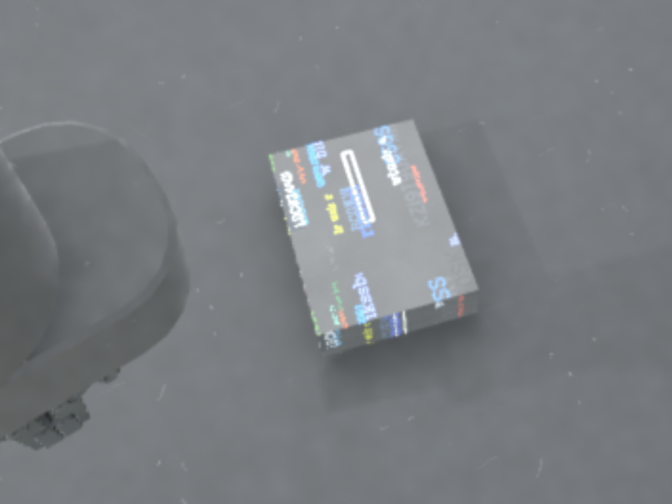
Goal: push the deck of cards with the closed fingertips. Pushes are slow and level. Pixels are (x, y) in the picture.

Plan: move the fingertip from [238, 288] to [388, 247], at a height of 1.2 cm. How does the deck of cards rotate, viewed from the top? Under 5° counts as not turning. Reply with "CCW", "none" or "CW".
CCW
